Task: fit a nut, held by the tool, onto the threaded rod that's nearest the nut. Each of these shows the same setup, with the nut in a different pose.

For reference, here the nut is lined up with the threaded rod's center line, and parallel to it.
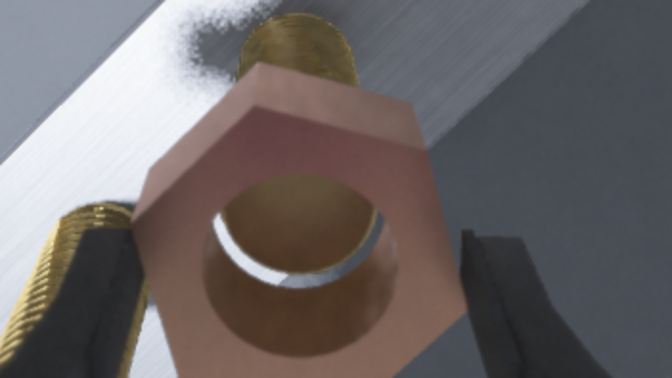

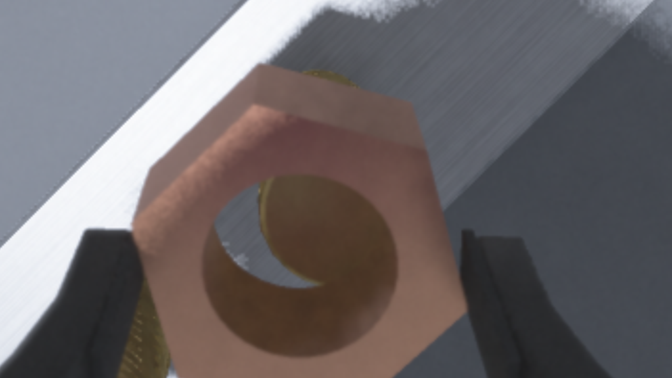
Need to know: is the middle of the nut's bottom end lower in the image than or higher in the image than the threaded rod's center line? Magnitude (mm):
2 mm higher

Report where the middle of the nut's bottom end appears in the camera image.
[299, 206]

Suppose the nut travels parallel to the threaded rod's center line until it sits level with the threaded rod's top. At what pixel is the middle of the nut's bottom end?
[298, 198]

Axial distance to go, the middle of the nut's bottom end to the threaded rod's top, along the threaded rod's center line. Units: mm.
Unclear when looking along the axis: about 1 to 17 mm. A side view would settle it.
